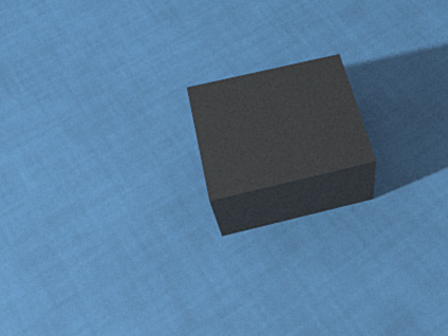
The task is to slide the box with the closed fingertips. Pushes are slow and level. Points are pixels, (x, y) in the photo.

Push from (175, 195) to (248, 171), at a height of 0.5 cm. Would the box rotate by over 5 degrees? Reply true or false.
false
